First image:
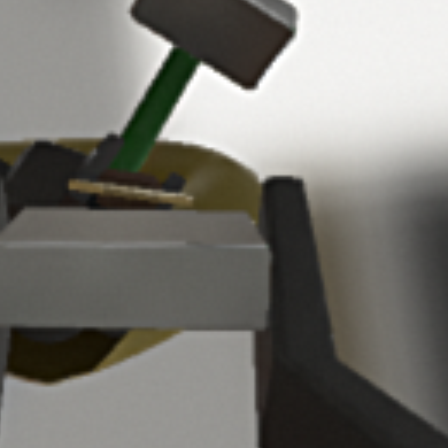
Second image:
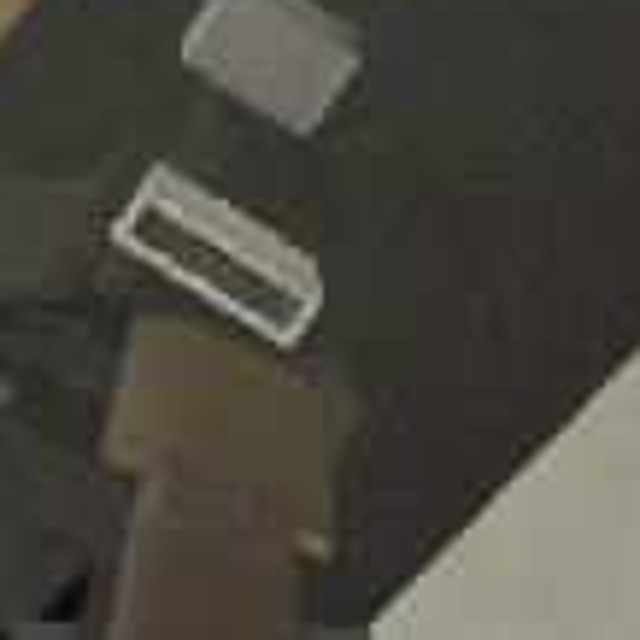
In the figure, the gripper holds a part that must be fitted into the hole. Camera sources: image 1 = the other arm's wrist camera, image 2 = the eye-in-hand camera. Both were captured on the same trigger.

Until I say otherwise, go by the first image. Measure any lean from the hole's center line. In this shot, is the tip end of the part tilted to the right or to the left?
It's tilted to the right.

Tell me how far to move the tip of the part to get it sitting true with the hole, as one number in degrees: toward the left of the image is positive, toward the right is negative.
2°

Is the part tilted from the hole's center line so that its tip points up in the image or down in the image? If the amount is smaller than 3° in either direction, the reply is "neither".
Up

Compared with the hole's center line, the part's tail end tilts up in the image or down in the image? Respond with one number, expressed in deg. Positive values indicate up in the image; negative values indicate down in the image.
-5

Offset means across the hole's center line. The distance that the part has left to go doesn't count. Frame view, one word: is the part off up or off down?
up

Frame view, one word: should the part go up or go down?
down

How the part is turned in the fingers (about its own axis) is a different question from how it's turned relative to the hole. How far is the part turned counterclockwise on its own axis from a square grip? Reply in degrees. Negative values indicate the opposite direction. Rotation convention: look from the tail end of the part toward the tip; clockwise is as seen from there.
-25

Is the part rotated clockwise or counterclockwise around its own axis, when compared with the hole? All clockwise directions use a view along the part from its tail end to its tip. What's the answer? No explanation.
Counterclockwise
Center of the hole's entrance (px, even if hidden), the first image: (135, 242)
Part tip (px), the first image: (130, 194)
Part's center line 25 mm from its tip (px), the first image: (129, 192)
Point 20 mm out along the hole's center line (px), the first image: (138, 223)
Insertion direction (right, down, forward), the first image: [-0.08, 0.15, -0.99]
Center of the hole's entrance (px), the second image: (217, 268)
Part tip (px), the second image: (231, 344)
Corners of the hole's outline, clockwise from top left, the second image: (147, 203), (306, 303), (286, 333), (128, 234)
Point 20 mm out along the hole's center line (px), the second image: (215, 294)
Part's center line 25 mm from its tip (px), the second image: (225, 417)
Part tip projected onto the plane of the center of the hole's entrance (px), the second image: (234, 269)
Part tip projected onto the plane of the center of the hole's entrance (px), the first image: (119, 233)

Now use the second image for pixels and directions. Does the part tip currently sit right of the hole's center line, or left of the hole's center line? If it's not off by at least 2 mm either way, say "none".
Right

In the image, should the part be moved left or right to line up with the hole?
Left

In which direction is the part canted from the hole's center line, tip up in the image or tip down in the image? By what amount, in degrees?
6° up
